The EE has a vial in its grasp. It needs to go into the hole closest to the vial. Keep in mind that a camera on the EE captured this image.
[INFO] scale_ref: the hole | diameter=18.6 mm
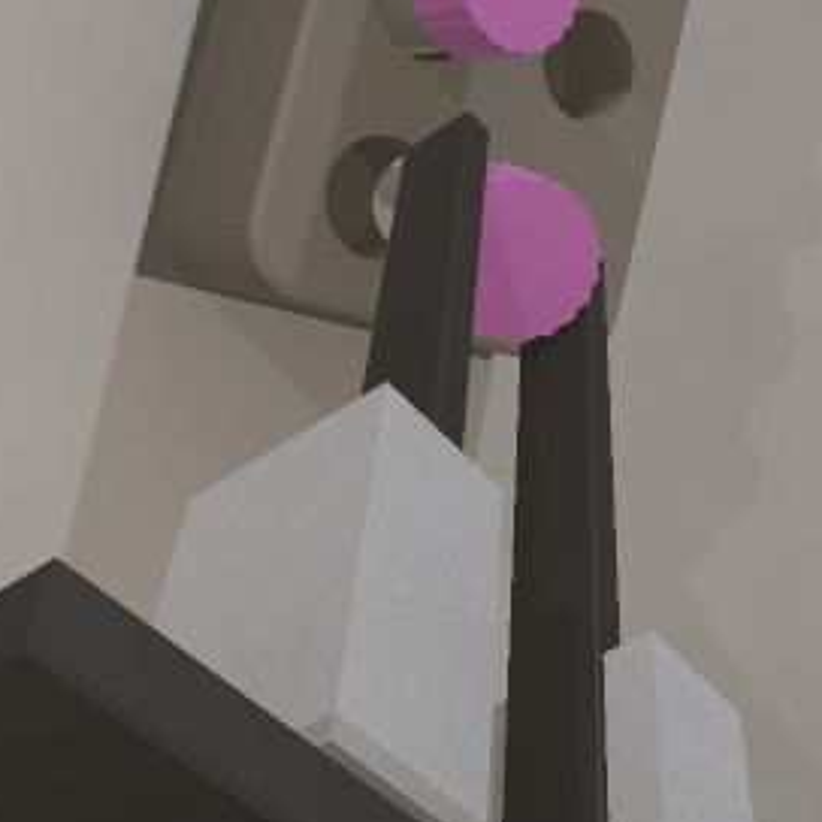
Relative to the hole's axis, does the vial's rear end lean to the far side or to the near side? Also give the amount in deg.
Near side, 15°

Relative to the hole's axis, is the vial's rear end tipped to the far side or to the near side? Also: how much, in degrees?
Near side, 15°

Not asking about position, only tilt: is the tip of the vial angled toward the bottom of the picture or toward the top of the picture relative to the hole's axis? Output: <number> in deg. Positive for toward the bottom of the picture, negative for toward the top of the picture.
-8

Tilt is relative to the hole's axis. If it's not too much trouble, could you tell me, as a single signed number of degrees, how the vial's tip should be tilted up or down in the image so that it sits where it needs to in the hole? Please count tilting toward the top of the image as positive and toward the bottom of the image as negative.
-8°

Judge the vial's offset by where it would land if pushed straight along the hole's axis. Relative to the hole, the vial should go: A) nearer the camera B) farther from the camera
A

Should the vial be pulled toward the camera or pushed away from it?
pulled
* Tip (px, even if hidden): (424, 202)
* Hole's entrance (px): (382, 198)
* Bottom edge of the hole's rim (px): (379, 260)
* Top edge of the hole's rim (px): (384, 135)
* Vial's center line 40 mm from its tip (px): (514, 254)
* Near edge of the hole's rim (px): (324, 195)
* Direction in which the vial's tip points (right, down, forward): [-0.36, -0.16, 0.92]
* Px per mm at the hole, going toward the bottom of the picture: 6.8
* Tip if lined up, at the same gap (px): (415, 199)
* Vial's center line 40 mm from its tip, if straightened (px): (593, 209)
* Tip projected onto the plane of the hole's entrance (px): (391, 200)
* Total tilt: 17°
